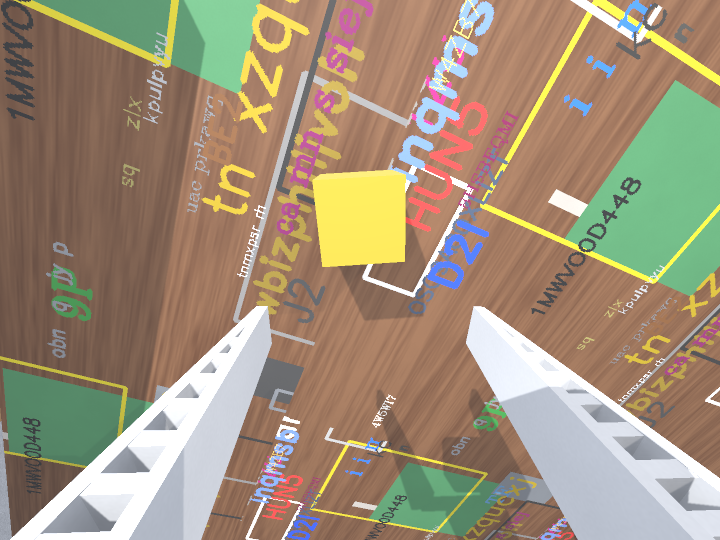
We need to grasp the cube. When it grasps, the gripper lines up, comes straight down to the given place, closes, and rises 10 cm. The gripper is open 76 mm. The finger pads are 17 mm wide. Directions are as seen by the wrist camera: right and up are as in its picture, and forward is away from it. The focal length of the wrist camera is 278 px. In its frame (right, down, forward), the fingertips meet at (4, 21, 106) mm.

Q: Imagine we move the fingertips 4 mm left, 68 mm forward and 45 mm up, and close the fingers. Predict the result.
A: It's held firmly, and lifts cleanly.

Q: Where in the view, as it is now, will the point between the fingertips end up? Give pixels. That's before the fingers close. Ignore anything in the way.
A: (360, 231)

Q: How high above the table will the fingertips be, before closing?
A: 17 mm

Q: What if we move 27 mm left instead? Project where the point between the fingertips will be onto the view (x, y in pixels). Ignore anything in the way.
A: (300, 325)

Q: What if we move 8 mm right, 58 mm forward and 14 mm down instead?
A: (381, 329)

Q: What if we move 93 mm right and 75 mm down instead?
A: (615, 524)

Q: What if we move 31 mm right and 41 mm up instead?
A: (453, 218)
